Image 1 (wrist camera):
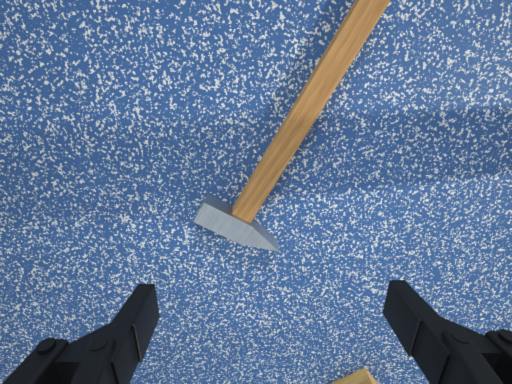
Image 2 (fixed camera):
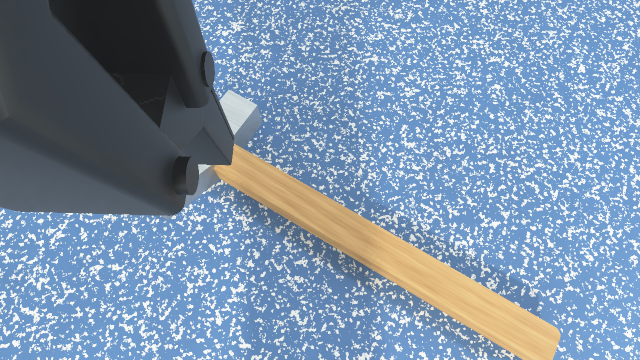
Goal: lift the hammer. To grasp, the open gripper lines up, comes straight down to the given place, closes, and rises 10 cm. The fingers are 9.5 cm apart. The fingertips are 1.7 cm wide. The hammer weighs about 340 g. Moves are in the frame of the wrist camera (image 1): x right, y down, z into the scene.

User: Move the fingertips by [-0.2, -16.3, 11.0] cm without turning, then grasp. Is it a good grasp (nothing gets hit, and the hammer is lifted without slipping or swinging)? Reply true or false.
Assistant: false

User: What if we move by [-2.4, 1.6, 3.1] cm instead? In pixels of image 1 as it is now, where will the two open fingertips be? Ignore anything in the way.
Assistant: [132, 307] and [312, 304]

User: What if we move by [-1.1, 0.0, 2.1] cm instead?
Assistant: [151, 281] and [343, 279]

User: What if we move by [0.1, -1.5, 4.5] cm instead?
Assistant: [187, 243] and [349, 241]

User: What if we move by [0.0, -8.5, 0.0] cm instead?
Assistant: [157, 92] and [385, 94]
